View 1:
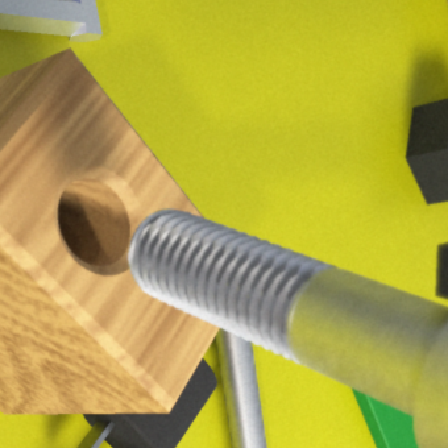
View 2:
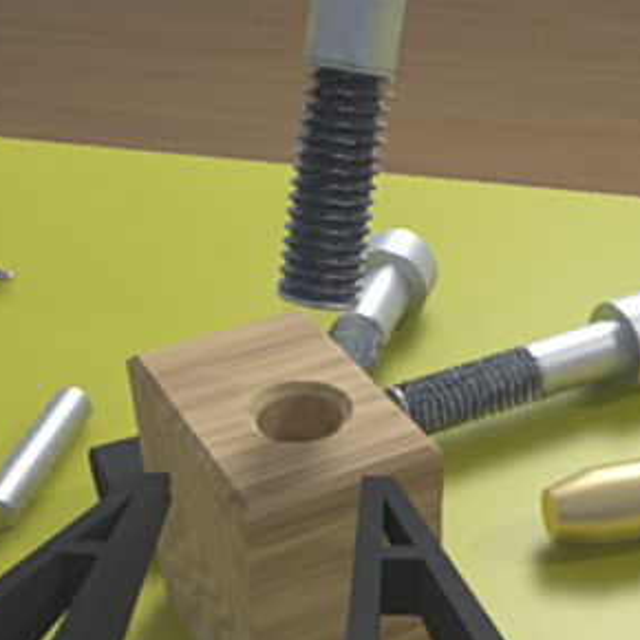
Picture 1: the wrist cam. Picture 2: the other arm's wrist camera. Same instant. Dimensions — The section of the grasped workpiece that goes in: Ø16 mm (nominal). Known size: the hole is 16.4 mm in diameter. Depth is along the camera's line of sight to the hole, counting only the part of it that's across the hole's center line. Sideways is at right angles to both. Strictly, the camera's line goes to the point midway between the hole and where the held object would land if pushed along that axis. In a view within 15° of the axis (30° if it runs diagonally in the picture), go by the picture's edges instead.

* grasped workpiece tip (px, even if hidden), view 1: [164, 252]
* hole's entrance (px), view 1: [101, 221]
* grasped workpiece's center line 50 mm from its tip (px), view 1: [372, 337]
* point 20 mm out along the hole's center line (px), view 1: [171, 205]
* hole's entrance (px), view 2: [299, 410]
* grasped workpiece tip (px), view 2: [317, 301]
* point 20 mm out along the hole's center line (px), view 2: [292, 316]
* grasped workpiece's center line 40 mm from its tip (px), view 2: [349, 69]
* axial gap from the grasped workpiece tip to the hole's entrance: 19 mm
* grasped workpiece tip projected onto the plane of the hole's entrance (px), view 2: [322, 389]
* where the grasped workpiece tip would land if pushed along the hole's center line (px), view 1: [98, 264]
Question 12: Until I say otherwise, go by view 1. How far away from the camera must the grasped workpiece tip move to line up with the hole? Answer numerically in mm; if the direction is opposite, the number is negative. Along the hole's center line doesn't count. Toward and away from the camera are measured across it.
3
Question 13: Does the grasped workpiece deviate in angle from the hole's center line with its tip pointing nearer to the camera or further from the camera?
further
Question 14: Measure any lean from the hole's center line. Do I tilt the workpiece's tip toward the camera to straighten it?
Yes.
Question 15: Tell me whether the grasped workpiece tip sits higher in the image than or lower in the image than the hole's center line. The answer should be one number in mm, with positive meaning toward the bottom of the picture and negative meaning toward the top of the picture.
7
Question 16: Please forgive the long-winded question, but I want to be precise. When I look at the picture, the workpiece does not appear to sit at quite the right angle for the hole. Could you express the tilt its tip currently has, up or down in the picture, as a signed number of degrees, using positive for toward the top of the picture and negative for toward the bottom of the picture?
+19°
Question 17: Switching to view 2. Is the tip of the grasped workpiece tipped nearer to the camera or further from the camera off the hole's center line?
nearer
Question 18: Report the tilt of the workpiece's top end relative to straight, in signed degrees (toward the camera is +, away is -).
-18°
